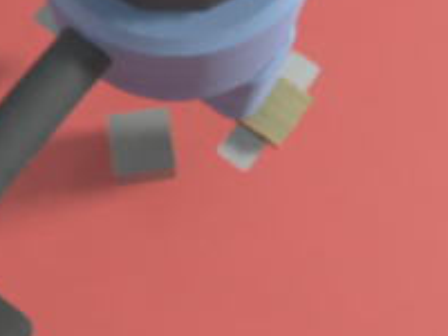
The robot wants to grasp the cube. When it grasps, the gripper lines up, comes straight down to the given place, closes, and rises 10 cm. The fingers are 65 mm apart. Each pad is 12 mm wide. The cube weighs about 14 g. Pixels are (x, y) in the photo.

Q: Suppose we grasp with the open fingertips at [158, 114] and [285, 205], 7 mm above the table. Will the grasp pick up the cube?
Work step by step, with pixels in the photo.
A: Way in: a finger hits the cube at [149, 111].
Answer: No.
